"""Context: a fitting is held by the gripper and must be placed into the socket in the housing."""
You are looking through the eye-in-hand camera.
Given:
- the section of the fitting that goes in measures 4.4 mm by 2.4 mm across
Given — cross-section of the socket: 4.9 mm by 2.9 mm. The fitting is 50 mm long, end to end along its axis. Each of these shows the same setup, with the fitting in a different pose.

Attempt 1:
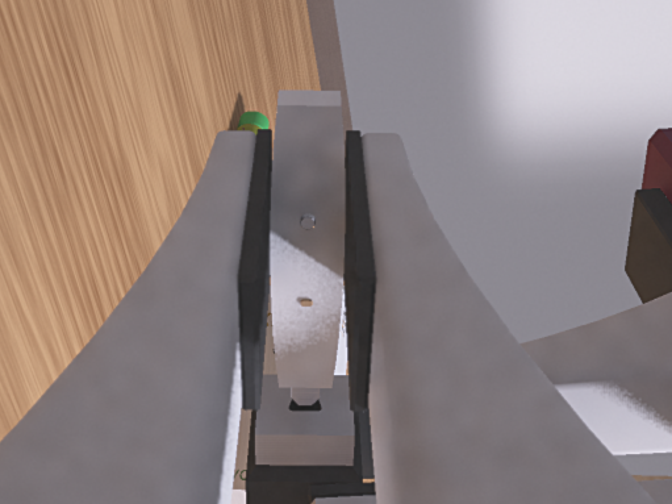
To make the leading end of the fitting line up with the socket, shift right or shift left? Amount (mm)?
0.0 mm
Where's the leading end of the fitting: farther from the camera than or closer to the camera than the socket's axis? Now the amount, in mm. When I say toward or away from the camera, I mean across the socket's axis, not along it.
0.0 mm
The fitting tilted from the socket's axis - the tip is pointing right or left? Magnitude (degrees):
0 deg

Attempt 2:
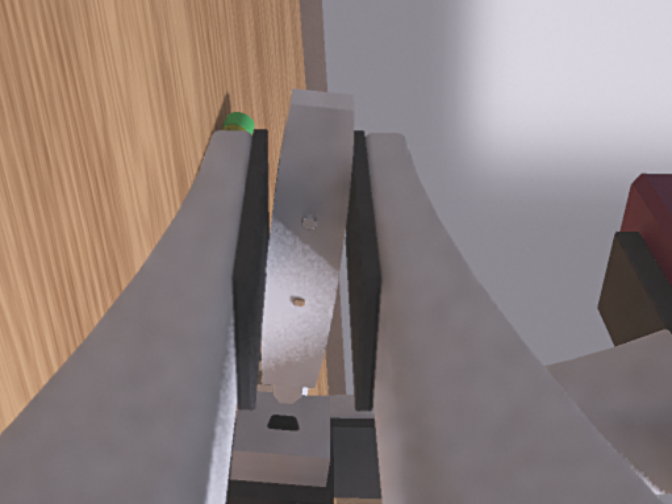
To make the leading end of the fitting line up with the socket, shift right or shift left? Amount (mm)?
0.0 mm
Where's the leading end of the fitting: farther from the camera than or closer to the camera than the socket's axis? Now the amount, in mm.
farther, 0.2 mm
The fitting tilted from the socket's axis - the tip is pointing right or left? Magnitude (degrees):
0 deg

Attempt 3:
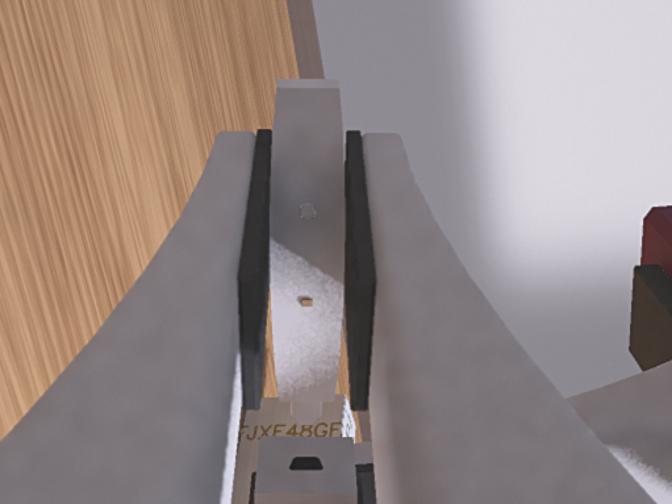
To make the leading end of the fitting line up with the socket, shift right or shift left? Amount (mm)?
0.0 mm
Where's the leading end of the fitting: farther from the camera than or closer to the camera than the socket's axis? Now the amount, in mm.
farther, 0.2 mm
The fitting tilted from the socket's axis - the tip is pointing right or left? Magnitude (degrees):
0 deg

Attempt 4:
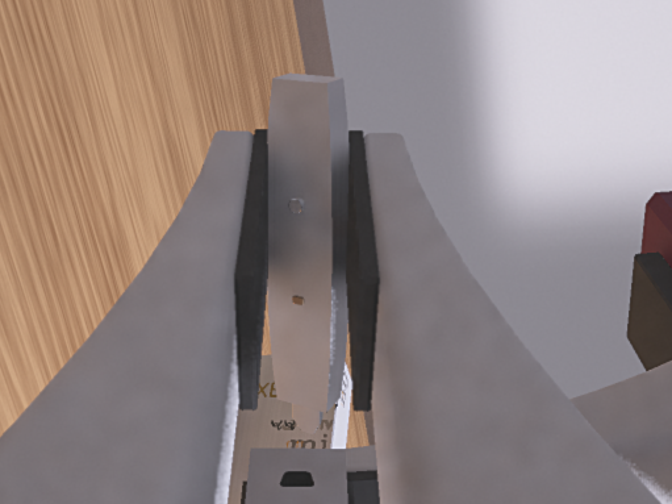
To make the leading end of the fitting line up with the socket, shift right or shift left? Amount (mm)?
left, 1.7 mm
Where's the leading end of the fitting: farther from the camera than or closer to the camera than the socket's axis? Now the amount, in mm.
farther, 0.5 mm
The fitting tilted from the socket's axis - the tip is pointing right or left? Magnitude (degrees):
right, 1 deg

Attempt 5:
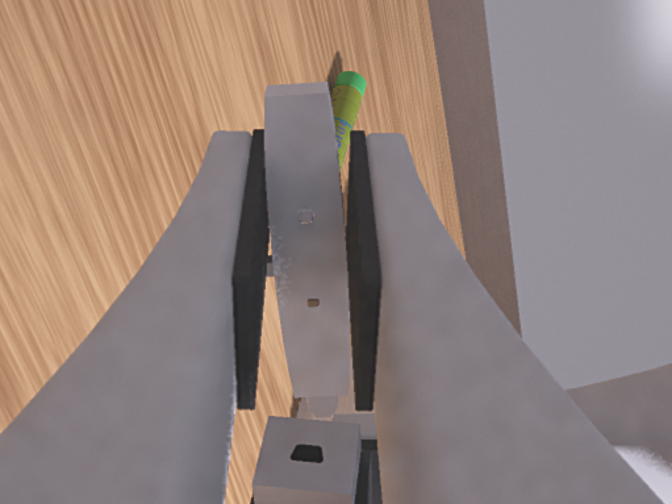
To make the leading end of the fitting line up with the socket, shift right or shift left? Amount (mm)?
left, 2.8 mm
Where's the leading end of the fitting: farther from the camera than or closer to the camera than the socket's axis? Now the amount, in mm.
farther, 2.0 mm
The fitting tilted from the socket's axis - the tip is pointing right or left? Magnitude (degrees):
right, 1 deg

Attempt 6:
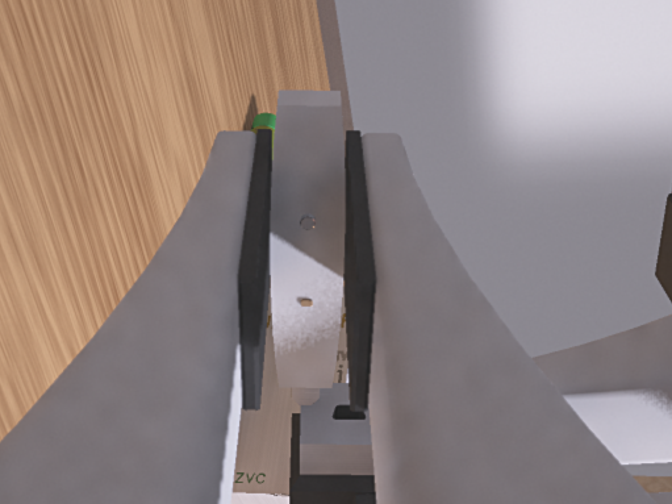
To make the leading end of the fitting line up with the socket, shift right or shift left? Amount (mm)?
right, 6.6 mm
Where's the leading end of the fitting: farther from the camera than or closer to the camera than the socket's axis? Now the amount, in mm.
farther, 1.5 mm
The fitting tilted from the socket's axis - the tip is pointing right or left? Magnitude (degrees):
0 deg

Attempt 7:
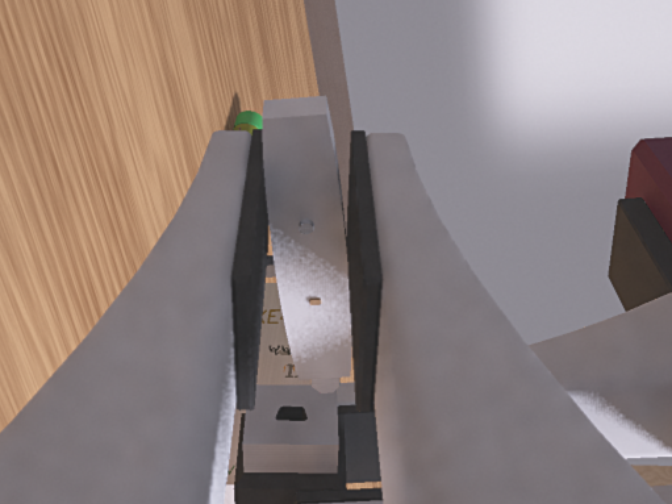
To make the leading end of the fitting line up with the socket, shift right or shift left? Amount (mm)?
left, 5.5 mm
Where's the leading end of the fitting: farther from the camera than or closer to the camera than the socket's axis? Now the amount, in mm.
farther, 0.1 mm
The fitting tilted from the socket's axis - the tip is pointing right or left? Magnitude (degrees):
right, 6 deg

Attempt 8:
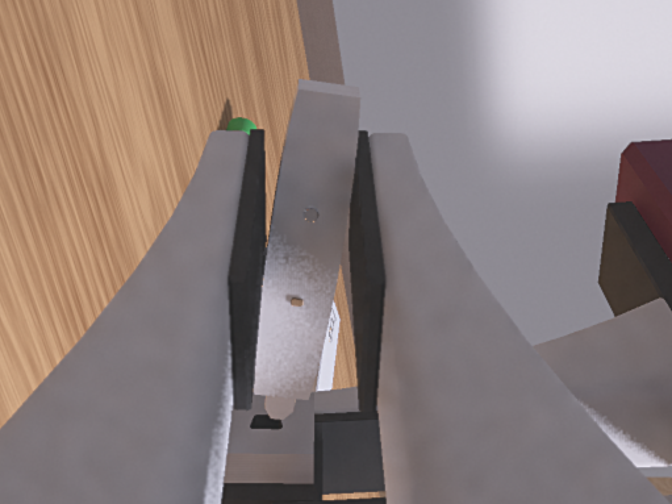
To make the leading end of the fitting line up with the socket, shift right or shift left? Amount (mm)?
left, 1.6 mm
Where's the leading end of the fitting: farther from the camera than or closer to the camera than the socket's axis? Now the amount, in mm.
closer, 3.5 mm
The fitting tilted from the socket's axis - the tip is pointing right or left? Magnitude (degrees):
left, 8 deg
